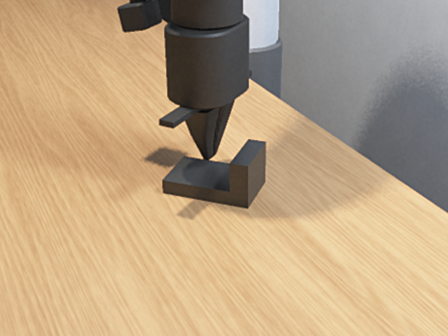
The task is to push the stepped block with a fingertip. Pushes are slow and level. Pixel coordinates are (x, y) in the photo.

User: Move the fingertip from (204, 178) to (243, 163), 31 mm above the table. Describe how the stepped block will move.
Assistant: It slides, and turns counterclockwise by about 20° (seen from above).
